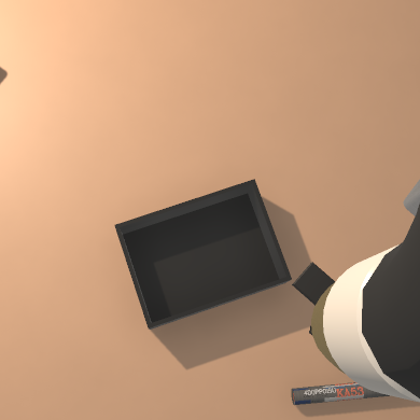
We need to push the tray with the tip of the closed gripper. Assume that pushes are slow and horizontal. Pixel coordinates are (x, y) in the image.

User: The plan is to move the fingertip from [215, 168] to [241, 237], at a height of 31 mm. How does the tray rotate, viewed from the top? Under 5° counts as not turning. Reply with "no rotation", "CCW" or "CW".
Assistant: CW
